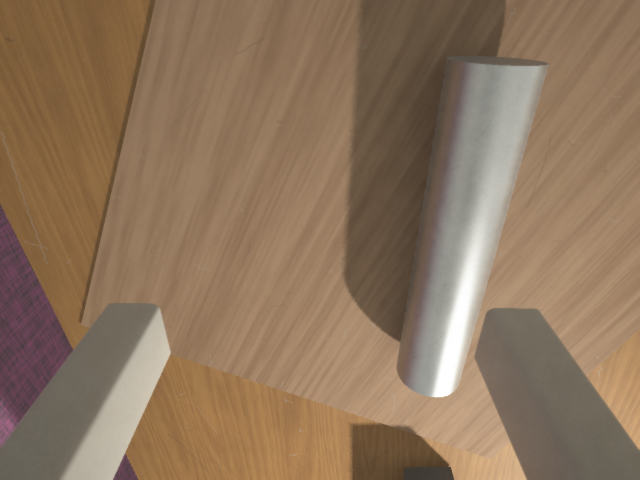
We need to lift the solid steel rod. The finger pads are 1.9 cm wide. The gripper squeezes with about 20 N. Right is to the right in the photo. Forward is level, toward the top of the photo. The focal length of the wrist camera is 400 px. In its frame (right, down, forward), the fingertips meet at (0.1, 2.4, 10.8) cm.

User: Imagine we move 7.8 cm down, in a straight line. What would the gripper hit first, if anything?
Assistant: The solid steel rod
